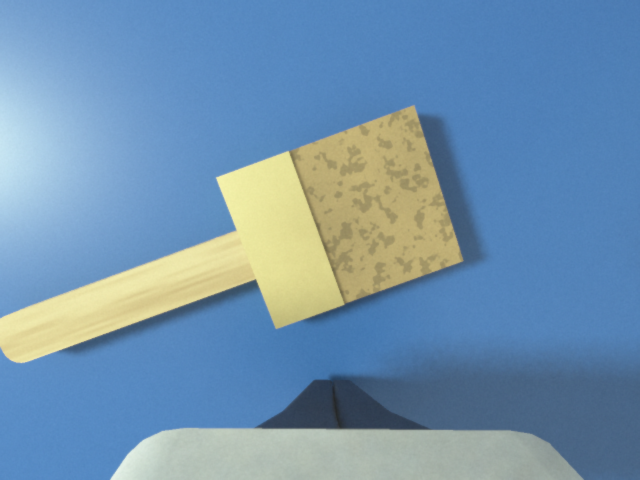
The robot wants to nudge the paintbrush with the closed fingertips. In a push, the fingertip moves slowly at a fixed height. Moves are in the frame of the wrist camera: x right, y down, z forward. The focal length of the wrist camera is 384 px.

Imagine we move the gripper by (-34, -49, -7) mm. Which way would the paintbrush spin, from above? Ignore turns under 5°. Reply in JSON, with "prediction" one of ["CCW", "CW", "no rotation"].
{"prediction": "CW"}

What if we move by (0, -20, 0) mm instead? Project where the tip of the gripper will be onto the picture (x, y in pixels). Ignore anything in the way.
(331, 347)

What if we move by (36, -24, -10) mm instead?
(430, 345)
